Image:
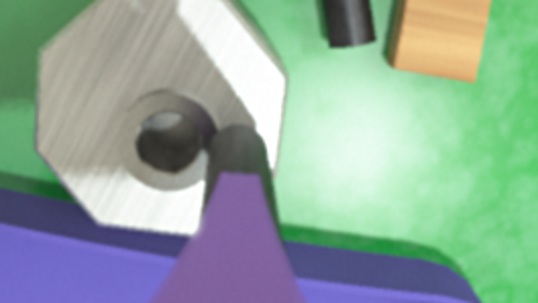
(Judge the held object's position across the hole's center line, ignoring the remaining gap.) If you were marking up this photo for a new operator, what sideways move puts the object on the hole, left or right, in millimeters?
Left, 17.3 mm
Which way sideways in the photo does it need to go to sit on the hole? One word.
left
